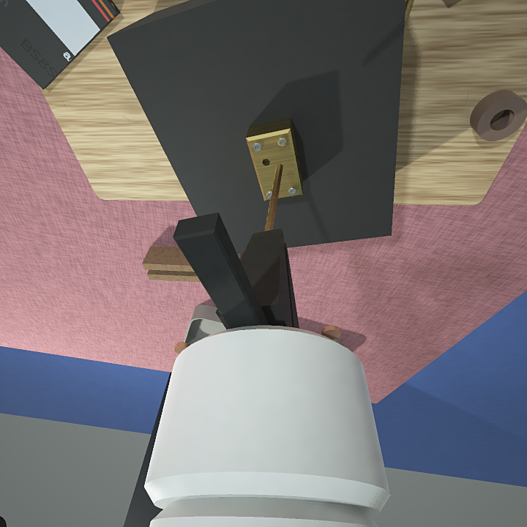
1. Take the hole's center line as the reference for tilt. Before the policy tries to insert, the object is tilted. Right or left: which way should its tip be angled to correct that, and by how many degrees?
Left, 2 degrees

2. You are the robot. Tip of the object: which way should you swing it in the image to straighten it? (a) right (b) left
b

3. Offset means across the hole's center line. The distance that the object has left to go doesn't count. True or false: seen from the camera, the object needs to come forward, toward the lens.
False

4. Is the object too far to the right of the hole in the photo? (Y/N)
Y

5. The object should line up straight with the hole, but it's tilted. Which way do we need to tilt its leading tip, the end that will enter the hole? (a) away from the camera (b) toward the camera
a
